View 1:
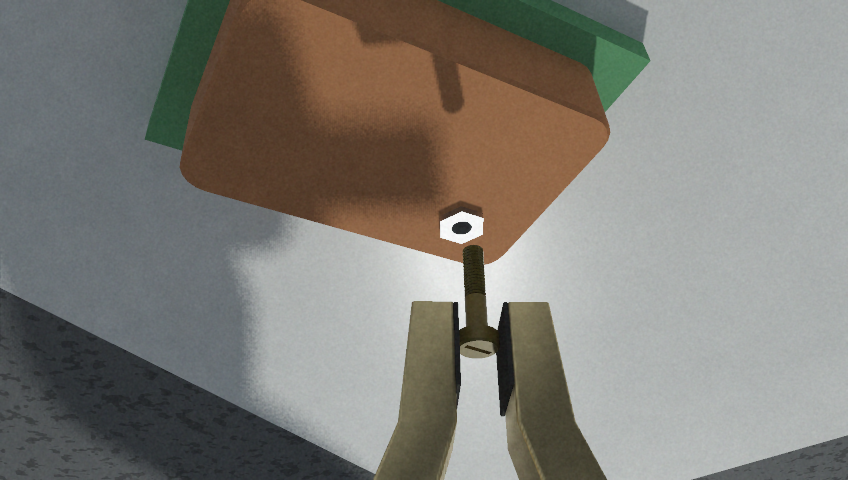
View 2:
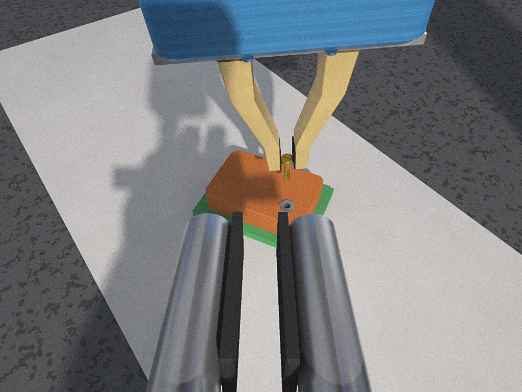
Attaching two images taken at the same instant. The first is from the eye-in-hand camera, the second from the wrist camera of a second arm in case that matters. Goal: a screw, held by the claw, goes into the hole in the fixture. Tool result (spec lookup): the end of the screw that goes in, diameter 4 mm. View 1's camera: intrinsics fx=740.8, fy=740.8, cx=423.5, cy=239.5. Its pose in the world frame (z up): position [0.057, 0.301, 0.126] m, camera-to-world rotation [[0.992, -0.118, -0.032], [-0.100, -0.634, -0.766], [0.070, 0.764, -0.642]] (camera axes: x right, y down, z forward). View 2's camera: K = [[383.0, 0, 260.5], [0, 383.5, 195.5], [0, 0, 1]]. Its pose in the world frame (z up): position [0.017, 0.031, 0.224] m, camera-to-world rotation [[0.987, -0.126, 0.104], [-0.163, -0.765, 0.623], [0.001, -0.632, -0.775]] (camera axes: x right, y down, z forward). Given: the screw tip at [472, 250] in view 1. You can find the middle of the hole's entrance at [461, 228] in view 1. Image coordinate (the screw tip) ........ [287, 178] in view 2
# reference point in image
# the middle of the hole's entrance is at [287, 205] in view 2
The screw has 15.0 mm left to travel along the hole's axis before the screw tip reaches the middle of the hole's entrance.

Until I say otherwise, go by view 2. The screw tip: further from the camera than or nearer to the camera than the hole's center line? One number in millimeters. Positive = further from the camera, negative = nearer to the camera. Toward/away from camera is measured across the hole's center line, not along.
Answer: 10.7
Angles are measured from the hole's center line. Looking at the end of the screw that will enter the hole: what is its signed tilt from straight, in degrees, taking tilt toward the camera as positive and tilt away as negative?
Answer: -5°
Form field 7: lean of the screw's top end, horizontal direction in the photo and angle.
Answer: Left, 3°
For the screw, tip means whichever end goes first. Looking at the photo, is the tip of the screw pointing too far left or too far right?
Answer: It's pointing too far right.
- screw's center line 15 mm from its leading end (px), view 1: [476, 320]
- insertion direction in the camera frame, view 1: [-0.07, -0.76, 0.64]
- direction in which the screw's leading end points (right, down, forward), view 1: [0.00, -0.82, 0.58]
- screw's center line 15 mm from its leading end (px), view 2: [287, 163]
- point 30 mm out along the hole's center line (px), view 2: [290, 175]
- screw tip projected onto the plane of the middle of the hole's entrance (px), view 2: [285, 193]
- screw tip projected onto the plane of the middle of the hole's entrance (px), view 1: [464, 192]
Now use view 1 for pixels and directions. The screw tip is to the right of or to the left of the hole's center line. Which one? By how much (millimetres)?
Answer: 1.6 mm right
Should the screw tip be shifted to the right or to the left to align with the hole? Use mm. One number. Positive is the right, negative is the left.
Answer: -1.6
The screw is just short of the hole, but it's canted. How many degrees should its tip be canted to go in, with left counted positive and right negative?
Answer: +4°
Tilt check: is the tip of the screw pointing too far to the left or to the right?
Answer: right
